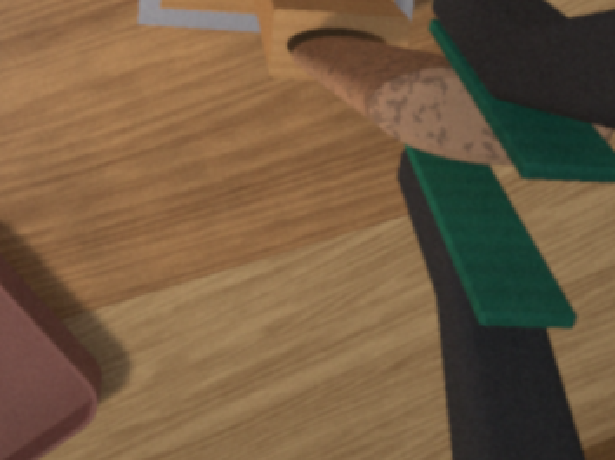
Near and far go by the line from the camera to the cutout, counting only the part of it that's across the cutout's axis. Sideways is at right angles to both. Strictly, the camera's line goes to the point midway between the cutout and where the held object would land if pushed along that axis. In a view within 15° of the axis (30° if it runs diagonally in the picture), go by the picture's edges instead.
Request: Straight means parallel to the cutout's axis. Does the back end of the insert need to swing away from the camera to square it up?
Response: Yes
